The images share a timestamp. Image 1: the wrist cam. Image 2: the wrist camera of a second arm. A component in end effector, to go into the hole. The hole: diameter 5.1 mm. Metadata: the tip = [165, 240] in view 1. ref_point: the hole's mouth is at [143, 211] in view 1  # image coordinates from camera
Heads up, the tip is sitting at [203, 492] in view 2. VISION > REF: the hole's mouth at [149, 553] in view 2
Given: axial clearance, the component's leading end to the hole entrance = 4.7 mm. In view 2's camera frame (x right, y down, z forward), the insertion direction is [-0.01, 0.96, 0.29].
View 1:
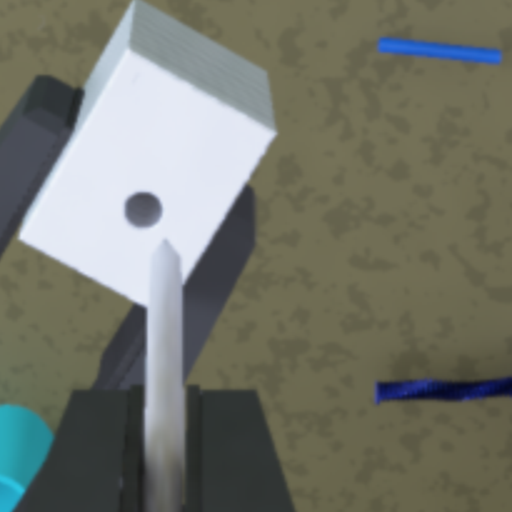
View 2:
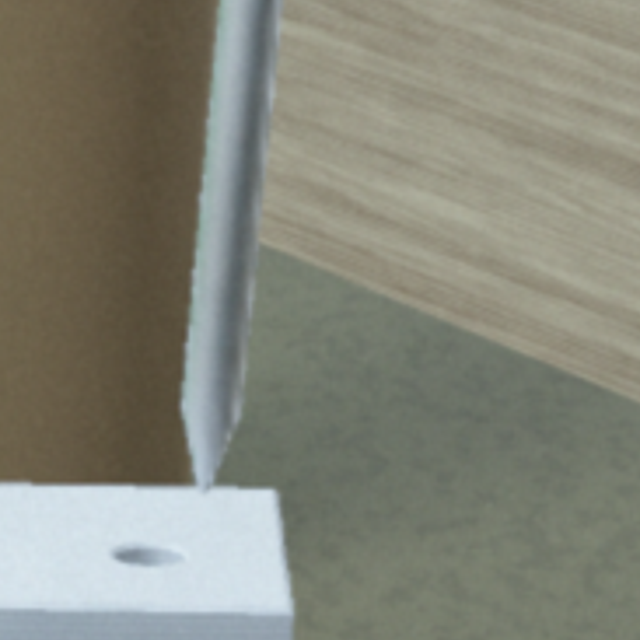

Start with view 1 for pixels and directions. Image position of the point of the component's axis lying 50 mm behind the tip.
[164, 450]
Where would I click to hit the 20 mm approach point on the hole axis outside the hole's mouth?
[139, 262]
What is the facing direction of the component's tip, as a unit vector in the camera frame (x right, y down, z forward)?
[-0.02, -0.46, 0.89]
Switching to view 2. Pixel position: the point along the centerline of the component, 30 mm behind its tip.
[245, 65]
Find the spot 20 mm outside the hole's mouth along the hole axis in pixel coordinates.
[153, 273]
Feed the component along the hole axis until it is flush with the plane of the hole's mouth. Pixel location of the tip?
[202, 557]
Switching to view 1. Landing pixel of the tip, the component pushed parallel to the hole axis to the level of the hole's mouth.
[165, 228]
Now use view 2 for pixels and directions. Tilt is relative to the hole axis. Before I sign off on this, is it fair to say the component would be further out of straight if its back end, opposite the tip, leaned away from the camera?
No
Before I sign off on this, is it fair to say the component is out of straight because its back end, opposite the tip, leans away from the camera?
No
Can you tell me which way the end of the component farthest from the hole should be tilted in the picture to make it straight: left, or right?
Left
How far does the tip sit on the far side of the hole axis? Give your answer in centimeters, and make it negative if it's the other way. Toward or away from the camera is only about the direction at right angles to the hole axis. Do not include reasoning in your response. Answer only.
-0.06
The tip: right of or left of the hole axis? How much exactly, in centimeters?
Right, 0.37 cm
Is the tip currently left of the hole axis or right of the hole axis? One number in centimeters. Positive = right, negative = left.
0.37
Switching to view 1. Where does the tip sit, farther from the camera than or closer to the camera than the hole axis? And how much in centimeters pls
Farther, 0.22 cm
